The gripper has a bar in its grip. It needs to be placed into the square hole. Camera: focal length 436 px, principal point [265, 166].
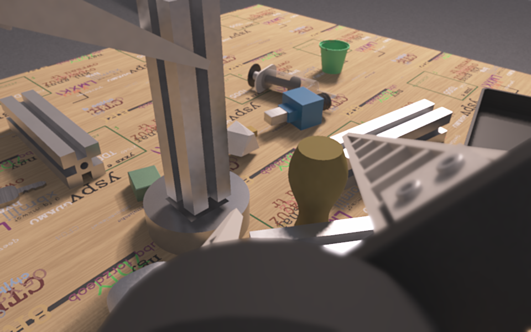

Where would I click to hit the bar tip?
[199, 194]

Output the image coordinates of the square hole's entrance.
[197, 199]

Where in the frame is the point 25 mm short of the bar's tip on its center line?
[195, 163]

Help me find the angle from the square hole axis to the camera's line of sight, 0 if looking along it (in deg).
50.7

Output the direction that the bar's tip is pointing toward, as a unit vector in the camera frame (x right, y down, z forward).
[0.00, 0.84, 0.54]

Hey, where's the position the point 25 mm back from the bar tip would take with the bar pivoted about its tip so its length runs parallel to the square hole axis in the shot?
[196, 164]

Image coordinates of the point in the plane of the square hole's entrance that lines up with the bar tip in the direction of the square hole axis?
[199, 201]

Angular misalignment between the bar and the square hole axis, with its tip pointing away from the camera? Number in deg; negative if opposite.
-2.4

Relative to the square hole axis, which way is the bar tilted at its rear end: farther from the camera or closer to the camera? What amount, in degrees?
2.4° farther

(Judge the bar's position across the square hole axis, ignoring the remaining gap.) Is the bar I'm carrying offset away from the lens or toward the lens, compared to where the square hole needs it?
It's offset toward the lens.

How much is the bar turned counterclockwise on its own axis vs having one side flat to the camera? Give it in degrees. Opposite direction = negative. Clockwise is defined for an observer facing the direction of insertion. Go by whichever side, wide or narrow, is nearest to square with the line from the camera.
33.8

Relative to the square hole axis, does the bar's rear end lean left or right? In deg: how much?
0.7° left
